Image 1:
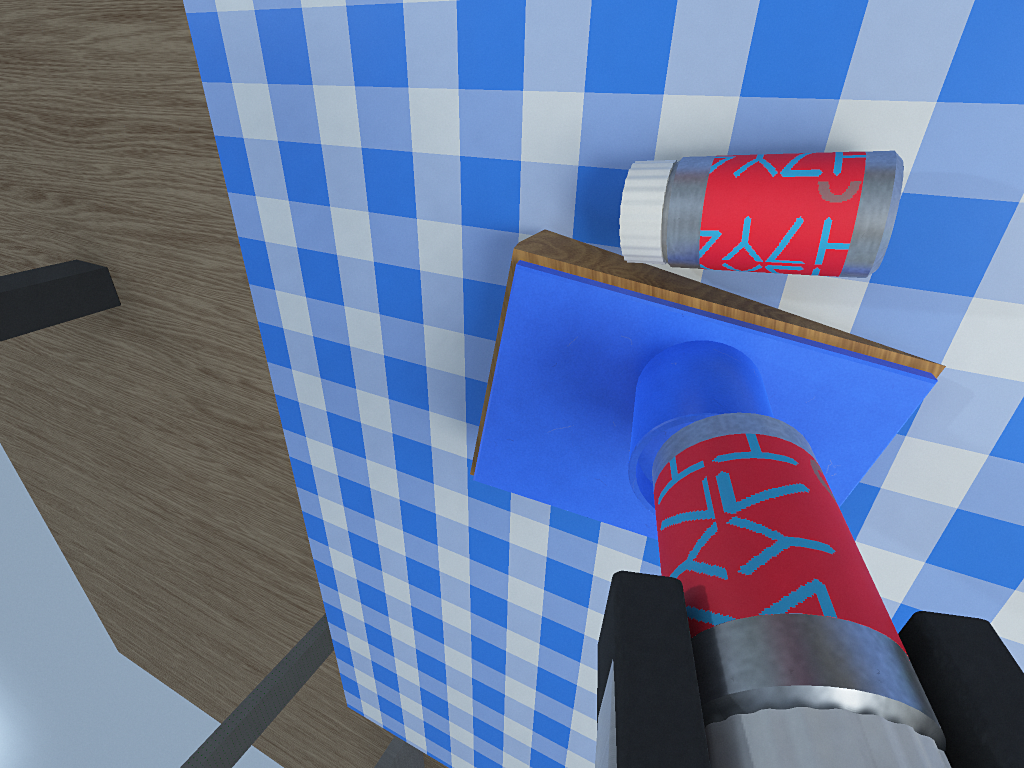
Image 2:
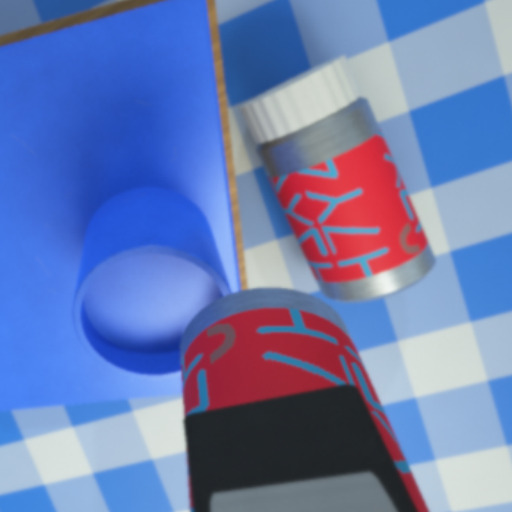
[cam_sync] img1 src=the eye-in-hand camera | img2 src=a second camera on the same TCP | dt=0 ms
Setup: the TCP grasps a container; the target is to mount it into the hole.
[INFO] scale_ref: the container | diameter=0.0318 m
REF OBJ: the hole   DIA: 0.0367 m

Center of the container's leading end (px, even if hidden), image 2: (259,343)
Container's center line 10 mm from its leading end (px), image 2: (268,379)
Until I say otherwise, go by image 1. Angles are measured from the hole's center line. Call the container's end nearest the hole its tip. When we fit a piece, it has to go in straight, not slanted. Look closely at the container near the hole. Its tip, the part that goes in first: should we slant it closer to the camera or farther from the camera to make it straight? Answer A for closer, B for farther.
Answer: B
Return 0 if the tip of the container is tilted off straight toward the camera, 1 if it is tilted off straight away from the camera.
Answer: 0
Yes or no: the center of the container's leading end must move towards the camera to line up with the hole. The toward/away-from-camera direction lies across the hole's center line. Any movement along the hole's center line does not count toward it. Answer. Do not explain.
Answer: No
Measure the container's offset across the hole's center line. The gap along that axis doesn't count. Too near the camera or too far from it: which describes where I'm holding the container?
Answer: Too near the camera.
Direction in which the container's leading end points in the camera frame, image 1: [0.15, -0.58, 0.80]
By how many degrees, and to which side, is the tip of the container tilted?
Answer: 4° to the left
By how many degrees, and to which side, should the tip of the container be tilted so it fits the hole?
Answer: 4° to the right
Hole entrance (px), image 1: (705,477)
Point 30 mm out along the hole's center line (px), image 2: (156,395)
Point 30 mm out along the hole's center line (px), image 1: (712,563)
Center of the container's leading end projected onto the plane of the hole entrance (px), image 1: (719,407)
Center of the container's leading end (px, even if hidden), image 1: (728,465)
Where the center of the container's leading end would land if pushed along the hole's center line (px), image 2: (240,288)
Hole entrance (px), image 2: (151,317)
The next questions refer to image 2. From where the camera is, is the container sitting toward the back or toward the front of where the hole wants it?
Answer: front
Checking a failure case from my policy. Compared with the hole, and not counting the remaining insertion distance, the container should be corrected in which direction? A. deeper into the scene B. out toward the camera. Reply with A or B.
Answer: A
